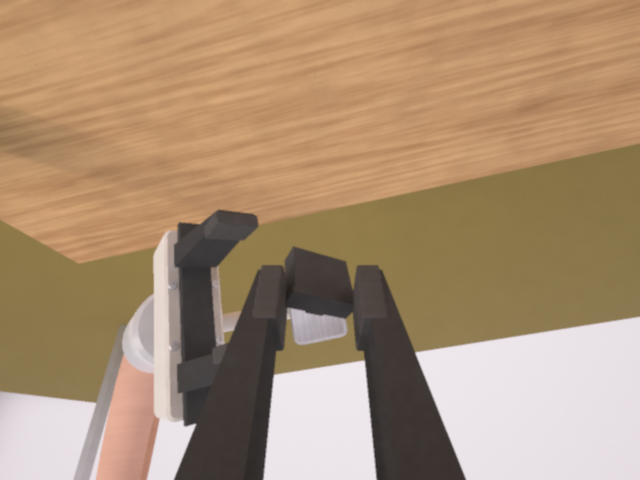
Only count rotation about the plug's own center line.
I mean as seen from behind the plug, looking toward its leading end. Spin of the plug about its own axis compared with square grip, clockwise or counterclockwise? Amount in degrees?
clockwise, 27 degrees
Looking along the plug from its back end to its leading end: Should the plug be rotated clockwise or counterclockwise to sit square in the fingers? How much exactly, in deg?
counterclockwise, 27 degrees
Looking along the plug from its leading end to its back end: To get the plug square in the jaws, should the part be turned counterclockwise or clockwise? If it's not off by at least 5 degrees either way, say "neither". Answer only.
clockwise
